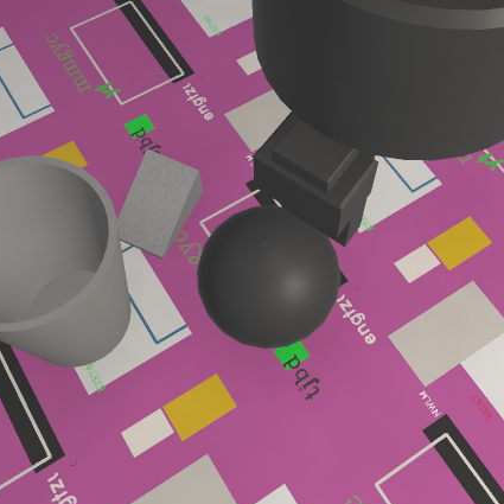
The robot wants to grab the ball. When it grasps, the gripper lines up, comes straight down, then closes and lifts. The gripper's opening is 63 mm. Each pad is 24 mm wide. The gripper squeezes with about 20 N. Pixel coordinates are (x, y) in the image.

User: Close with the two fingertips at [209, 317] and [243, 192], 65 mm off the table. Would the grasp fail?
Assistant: Yes.
